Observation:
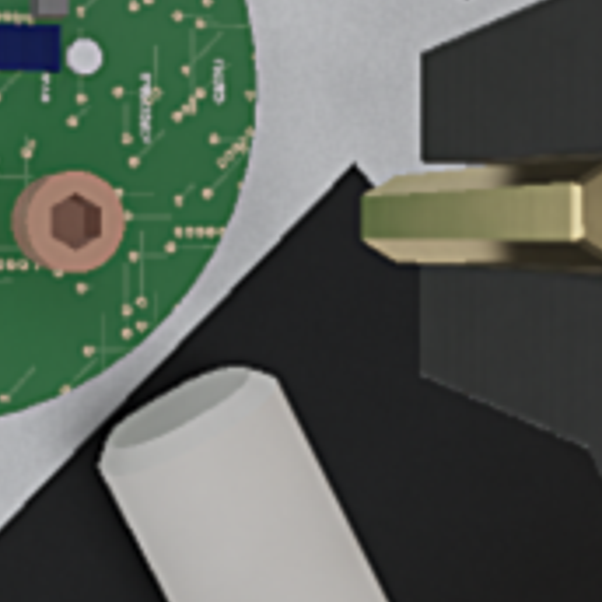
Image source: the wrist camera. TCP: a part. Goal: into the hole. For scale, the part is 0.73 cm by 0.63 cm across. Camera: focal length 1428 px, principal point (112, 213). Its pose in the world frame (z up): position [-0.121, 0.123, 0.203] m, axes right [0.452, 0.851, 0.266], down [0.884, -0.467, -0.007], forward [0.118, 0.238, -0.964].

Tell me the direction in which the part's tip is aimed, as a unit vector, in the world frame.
[0.00, -0.02, -1.00]
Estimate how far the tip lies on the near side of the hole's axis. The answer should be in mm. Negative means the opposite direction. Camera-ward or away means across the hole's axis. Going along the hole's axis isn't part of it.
-10.0
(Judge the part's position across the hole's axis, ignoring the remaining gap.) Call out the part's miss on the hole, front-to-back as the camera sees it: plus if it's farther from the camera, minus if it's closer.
+10.0 mm
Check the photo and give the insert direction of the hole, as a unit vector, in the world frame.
[0.00, 0.00, -1.00]
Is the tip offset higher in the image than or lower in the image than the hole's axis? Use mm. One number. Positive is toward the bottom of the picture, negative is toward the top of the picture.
-0.1
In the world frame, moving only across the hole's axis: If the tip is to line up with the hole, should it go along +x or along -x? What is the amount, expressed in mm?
-x, 4.5 mm
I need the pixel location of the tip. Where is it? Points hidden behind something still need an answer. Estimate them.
(393, 218)
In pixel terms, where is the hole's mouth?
(75, 221)
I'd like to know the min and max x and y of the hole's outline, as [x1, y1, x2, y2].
[51, 194, 100, 249]
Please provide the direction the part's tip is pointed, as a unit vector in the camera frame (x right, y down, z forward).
[-0.28, 0.02, 0.96]
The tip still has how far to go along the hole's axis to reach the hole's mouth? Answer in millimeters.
Unclear when looking along the axis: about 56 to 76 mm. A side view would settle it.
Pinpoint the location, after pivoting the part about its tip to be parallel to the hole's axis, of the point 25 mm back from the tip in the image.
(559, 216)
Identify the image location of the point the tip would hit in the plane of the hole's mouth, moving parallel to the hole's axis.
(148, 220)
